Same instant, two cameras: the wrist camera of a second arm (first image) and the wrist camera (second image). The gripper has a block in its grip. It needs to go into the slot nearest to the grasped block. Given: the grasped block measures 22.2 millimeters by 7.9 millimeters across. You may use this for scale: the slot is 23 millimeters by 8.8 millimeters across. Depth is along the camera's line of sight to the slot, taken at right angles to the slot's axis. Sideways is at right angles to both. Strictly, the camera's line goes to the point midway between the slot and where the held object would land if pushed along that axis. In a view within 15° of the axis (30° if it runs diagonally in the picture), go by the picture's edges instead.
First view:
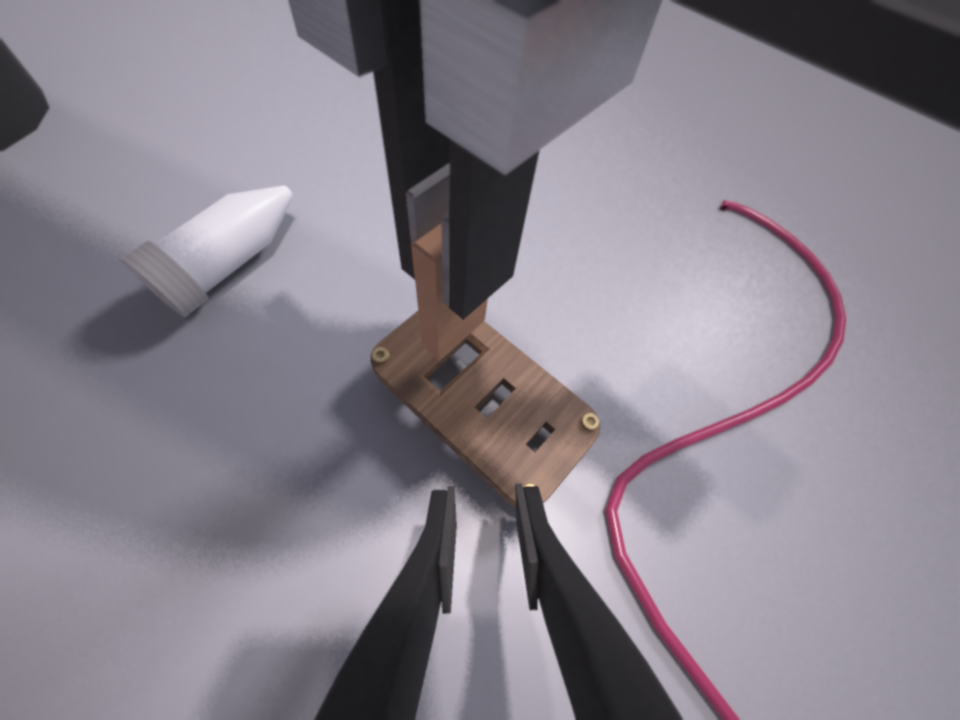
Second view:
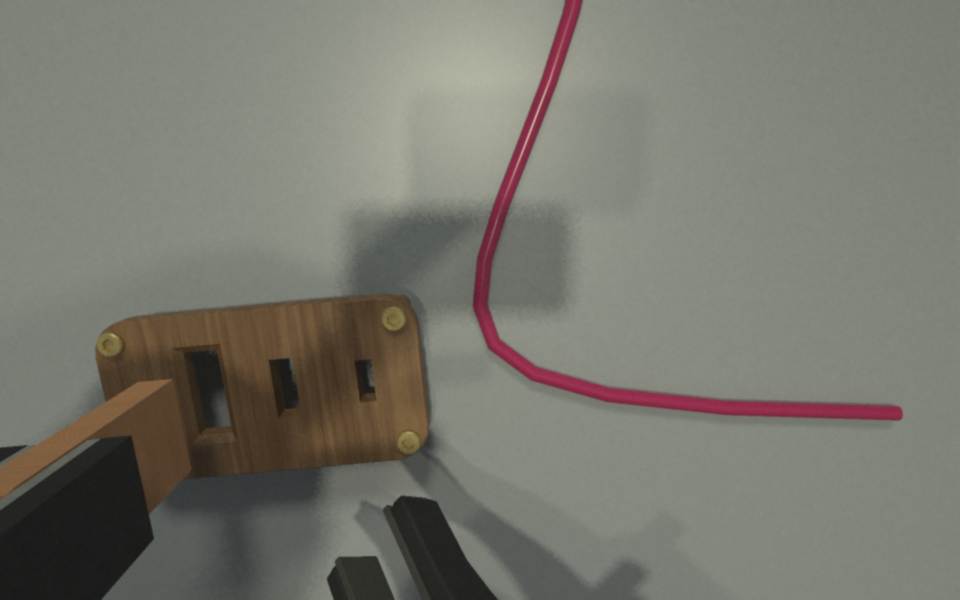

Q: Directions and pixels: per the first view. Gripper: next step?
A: It's lined up and straight, so push it straight in.
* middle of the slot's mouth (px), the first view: (453, 361)
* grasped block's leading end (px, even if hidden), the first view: (454, 333)
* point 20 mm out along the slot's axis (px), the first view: (454, 334)
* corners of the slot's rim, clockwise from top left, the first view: (423, 373), (466, 335), (482, 349), (440, 389)
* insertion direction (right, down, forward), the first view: [-0.06, 0.48, 0.88]
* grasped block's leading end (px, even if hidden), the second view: (166, 425)
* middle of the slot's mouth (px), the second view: (204, 395)
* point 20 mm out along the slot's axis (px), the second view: (167, 426)
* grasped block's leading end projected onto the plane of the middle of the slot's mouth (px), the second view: (203, 395)
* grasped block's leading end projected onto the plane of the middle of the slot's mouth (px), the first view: (453, 360)
